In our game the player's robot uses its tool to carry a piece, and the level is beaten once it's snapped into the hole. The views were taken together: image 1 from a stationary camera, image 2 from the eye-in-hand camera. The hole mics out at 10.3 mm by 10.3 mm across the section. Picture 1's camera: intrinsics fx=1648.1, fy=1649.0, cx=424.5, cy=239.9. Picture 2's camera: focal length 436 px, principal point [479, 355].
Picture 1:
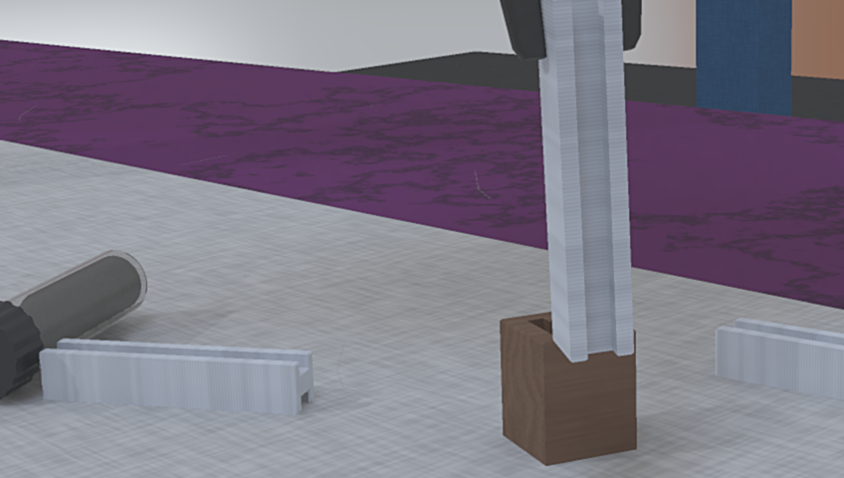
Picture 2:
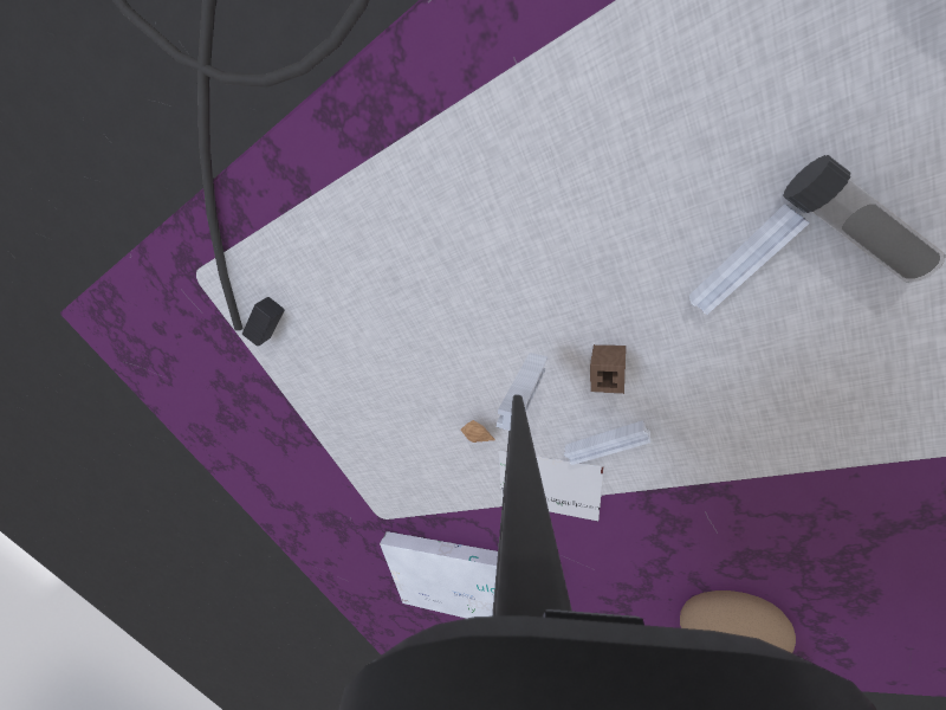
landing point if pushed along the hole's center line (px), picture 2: [539, 355]
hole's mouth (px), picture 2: [607, 379]
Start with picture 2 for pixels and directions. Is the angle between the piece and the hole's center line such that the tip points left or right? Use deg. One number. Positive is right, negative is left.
3.4
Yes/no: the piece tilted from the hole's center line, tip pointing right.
yes
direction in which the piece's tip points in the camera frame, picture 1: [0.07, 0.96, 0.29]
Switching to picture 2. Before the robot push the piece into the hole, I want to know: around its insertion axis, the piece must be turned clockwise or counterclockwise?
Counterclockwise
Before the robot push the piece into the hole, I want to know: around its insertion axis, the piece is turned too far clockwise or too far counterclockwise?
Too far clockwise
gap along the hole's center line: 6.8 mm
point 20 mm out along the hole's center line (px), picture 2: [605, 402]
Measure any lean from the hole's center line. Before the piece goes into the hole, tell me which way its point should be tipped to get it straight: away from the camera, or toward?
Toward
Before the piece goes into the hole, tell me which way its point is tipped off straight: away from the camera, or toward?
Away
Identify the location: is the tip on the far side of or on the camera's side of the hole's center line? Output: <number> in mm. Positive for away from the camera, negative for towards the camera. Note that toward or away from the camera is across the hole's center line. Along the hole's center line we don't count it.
-5.9
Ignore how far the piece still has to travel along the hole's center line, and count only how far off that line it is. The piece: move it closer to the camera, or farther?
Farther
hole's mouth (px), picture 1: [566, 323]
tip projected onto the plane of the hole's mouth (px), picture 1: [593, 391]
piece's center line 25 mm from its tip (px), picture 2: [525, 386]
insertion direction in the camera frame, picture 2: [0.29, -0.51, 0.81]
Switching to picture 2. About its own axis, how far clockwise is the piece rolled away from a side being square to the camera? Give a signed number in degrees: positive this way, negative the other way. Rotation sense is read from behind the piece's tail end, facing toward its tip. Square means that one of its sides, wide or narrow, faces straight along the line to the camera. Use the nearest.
-14.9
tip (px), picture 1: [593, 348]
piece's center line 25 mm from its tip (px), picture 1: [586, 188]
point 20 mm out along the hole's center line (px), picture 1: [564, 211]
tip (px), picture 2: [537, 362]
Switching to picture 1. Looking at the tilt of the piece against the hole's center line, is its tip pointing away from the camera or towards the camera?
away
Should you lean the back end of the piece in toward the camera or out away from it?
away
